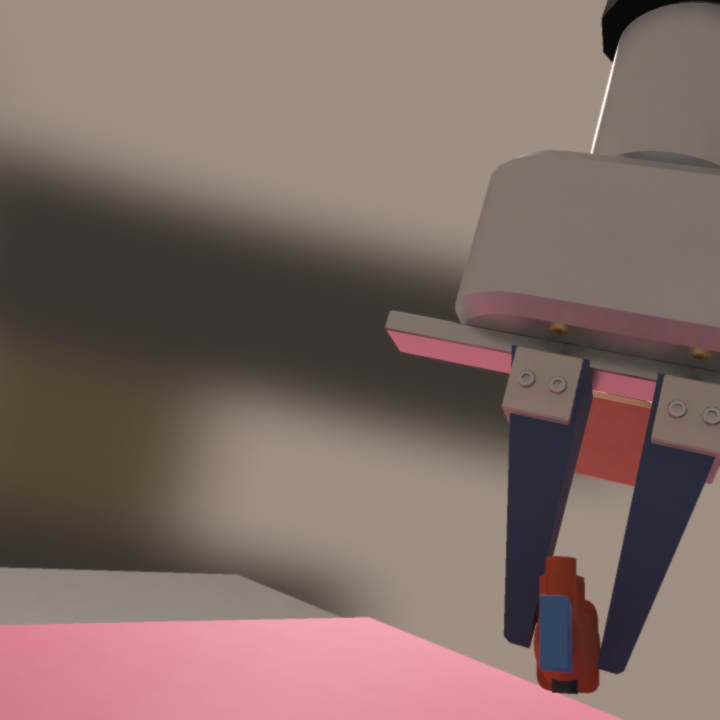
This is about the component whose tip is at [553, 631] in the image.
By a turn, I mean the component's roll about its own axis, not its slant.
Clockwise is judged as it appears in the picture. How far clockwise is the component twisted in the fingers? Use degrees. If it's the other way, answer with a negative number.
-13
